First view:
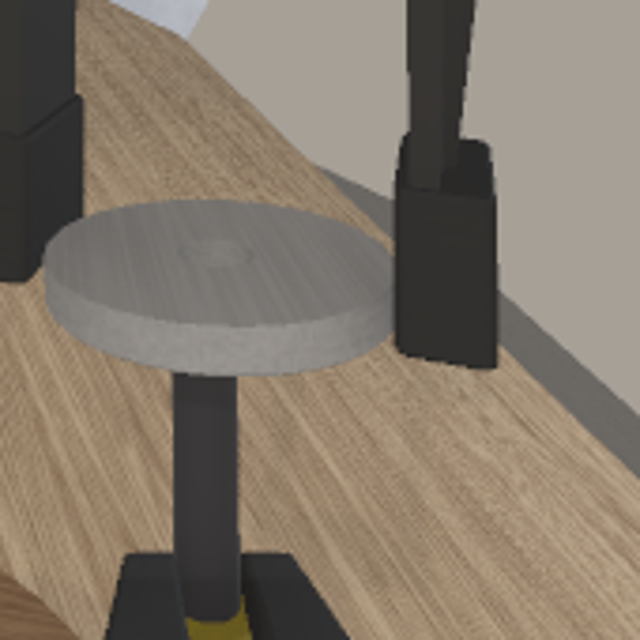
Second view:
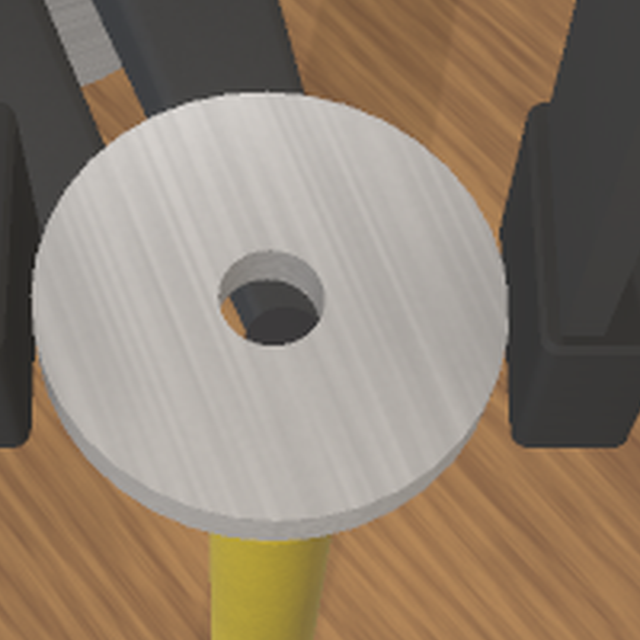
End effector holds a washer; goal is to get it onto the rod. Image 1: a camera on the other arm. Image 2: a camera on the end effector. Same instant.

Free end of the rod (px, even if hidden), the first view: x=203, y=325
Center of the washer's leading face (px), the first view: x=217, y=296
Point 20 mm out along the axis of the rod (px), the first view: x=201, y=148
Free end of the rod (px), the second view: x=285, y=344
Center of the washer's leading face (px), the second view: x=268, y=325
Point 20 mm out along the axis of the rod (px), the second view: x=296, y=218
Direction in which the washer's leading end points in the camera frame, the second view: [-0.05, 0.28, 0.96]
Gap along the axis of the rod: 3.5 mm
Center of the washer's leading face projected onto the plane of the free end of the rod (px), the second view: x=267, y=344
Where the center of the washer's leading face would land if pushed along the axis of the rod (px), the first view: x=218, y=327

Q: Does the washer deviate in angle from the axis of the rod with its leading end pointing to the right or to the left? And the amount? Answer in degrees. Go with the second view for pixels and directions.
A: Left, 1.5 deg
